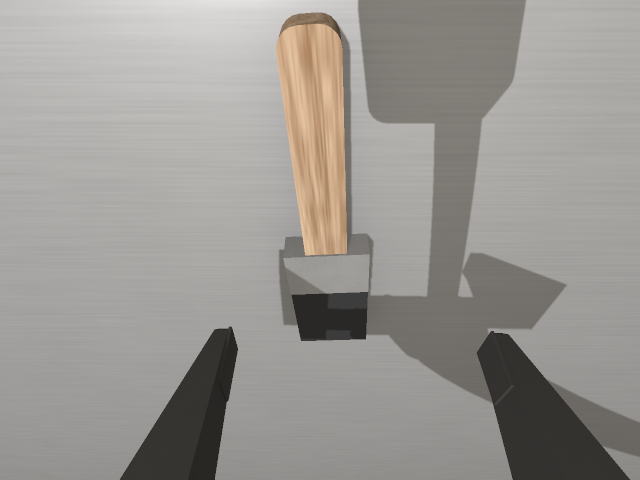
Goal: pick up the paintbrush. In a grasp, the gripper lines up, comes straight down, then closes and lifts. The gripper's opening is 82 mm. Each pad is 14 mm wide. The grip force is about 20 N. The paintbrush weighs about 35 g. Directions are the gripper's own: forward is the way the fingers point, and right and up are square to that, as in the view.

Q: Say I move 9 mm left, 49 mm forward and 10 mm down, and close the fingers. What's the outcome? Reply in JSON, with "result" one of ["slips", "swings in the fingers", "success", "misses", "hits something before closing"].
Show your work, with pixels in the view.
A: Open fingertips: (237, 251) and (421, 254)
Their height above the table: 7 mm
Way in: clear.
The fingers overlap it by 6 mm from their tips.
Width at the pads: 37 mm
Once gripped, the pads press on it head-on.
Weight: about 35 g
Center of mass: (326, 249), 1 mm horizontally from the middle of where it's gripped
The pads can hold that.
Answer: {"result": "success"}

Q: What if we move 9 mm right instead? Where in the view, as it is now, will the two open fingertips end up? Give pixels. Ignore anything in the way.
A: (262, 338) and (510, 342)

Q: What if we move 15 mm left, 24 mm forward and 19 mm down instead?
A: (214, 309) and (412, 312)

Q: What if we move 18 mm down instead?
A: (242, 363) and (466, 366)

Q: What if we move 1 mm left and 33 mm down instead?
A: (245, 381) and (453, 384)
